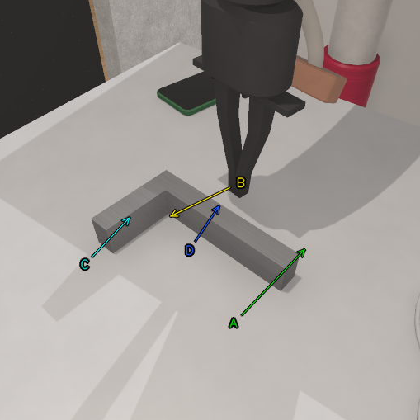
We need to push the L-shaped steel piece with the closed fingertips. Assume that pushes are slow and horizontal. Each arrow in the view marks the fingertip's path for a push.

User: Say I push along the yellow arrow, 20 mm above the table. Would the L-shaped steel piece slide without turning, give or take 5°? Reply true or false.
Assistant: false
